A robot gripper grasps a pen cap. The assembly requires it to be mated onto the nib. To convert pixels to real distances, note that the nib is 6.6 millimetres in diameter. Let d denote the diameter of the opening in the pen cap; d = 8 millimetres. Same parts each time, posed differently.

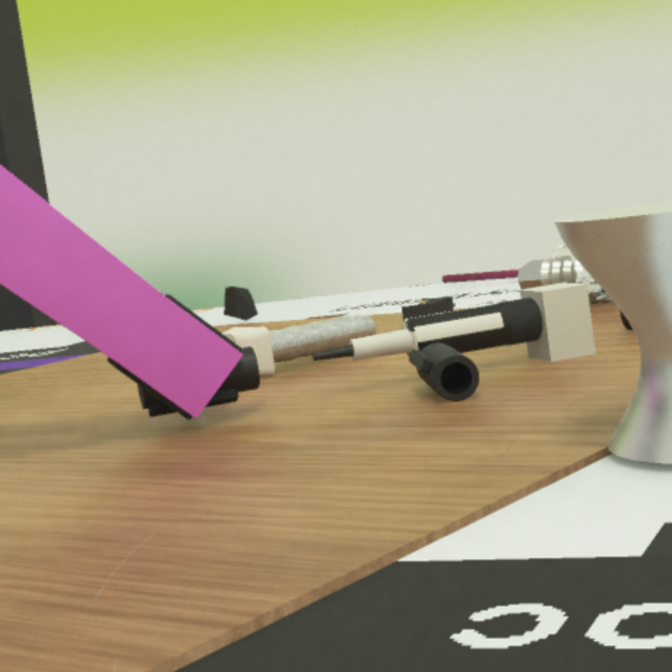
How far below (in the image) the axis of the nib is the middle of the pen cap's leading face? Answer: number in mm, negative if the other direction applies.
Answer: 0

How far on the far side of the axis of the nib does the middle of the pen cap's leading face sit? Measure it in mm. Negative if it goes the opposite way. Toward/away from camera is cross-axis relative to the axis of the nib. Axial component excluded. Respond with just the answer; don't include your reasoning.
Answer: 0

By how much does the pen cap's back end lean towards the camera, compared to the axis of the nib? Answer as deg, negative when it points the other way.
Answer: 0.0

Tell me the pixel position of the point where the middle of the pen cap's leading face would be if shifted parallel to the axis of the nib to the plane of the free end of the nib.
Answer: (313, 357)

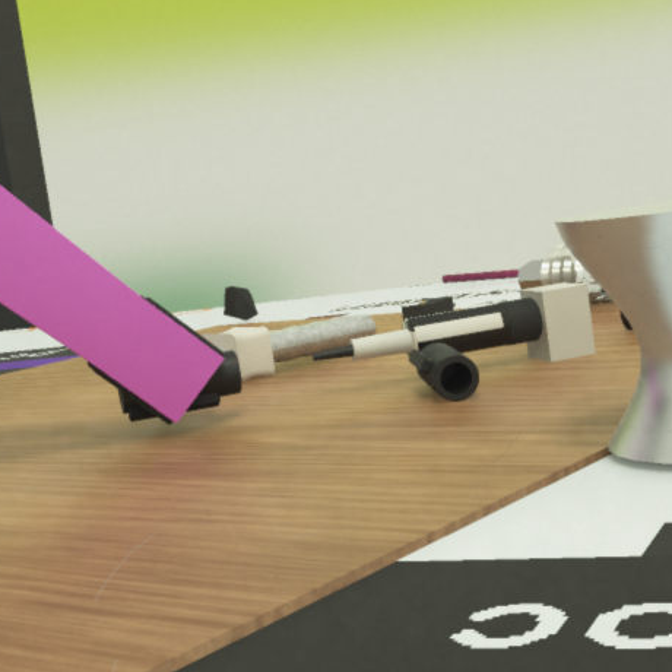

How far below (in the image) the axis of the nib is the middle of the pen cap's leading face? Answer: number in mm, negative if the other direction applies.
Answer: 0

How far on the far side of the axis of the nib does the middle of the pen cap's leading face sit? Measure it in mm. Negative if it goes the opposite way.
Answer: -3

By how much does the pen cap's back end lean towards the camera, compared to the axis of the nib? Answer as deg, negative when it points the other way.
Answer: 0.0

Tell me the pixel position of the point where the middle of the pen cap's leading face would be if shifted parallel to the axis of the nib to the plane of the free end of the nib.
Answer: (316, 357)

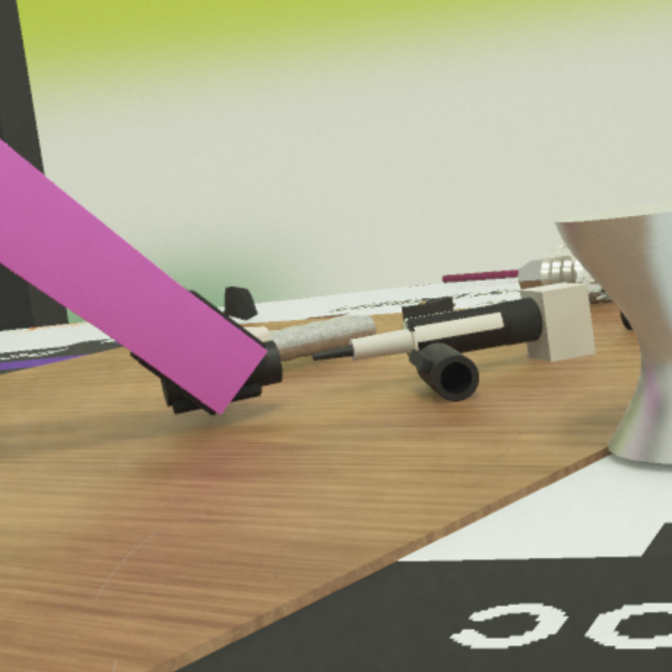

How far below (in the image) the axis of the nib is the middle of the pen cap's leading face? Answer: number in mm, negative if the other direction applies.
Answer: -1

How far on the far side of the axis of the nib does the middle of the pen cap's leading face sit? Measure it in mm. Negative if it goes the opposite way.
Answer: -2

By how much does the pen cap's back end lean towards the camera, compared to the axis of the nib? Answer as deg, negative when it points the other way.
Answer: -1.7

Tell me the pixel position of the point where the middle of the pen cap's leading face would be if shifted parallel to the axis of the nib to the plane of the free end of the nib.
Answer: (314, 354)

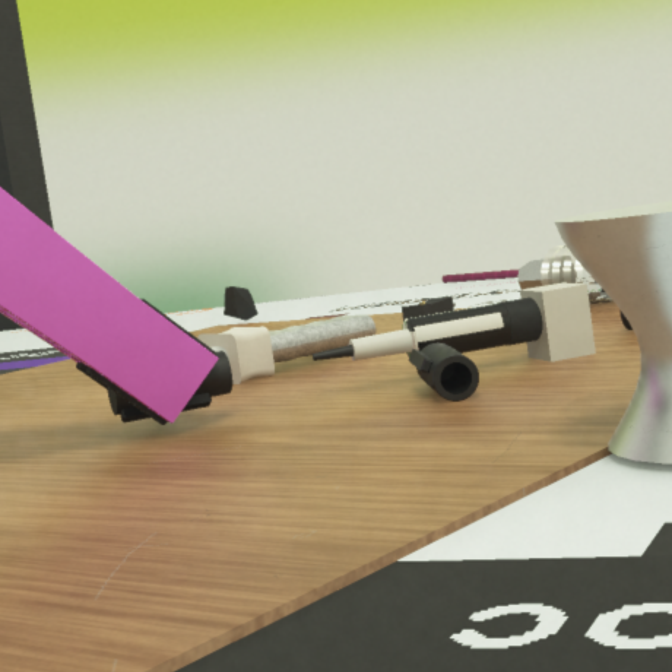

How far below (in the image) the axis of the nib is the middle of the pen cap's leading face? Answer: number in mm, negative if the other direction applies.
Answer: 0

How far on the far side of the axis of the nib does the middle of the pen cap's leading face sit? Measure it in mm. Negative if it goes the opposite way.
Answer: 0

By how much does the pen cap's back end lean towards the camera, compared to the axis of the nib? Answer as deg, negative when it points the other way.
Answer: 5.2

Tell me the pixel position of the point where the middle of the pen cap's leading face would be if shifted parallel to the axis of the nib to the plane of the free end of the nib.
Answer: (312, 356)

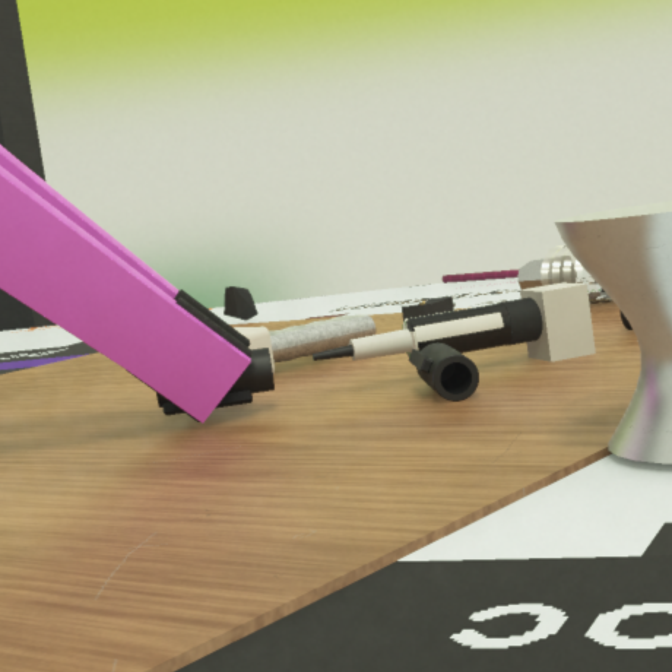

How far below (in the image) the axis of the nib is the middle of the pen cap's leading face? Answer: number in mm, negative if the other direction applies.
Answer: 1

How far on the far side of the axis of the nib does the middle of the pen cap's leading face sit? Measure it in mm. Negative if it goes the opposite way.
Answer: -1

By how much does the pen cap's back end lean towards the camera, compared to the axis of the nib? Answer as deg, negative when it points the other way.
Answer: -9.9

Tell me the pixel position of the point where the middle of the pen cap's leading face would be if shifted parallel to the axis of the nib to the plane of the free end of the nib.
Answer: (315, 361)

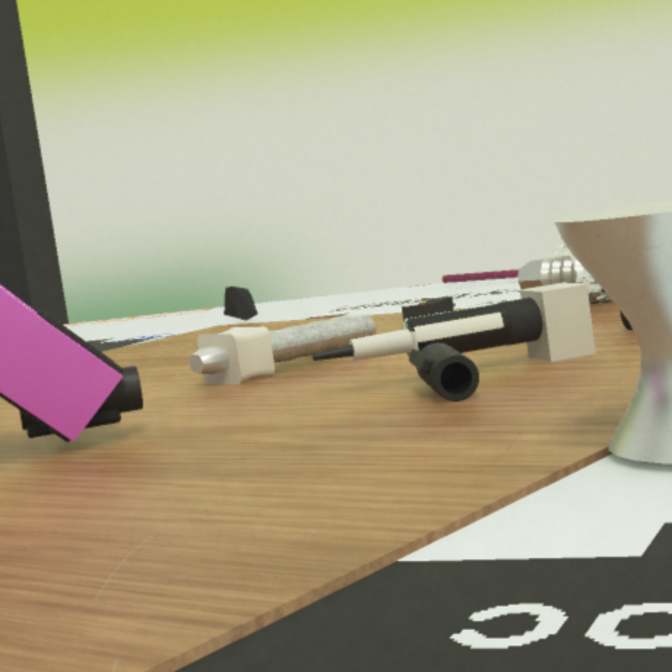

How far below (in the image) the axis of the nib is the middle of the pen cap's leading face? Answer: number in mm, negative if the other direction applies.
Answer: 0

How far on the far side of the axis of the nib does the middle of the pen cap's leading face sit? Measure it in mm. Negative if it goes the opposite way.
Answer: 2

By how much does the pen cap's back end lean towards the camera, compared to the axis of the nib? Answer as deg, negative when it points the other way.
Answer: -1.1

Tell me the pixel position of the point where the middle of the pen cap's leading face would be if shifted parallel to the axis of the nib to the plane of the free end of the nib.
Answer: (311, 357)

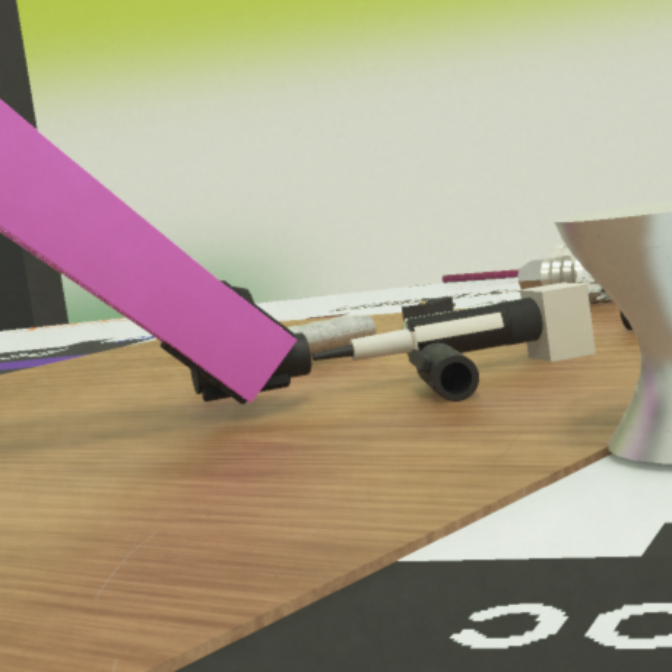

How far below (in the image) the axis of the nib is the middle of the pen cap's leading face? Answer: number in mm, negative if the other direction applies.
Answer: -1

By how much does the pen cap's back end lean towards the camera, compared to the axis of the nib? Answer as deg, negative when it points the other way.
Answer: 0.0

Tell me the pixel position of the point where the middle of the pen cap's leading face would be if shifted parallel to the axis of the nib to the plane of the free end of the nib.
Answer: (312, 352)

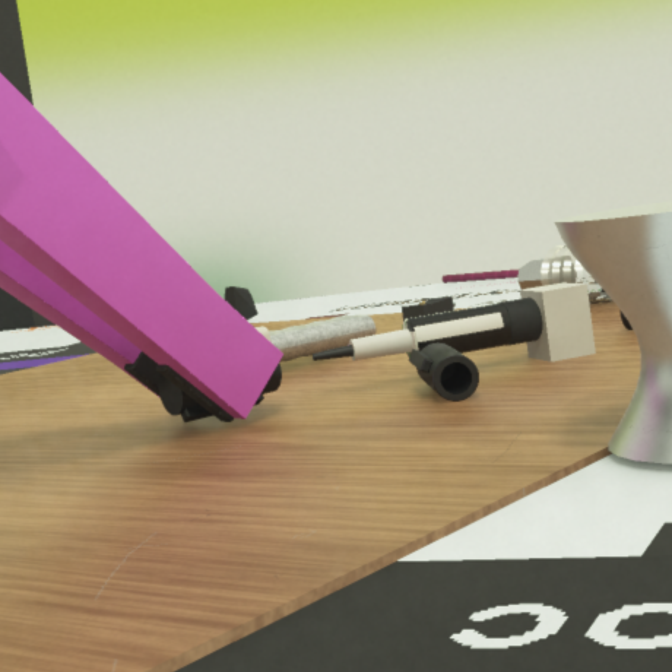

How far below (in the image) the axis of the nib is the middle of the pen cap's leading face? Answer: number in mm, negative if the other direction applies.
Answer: 1

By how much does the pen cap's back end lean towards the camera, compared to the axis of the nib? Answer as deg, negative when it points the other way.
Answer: 21.9

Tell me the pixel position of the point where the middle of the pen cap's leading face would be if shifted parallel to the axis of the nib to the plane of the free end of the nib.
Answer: (314, 362)
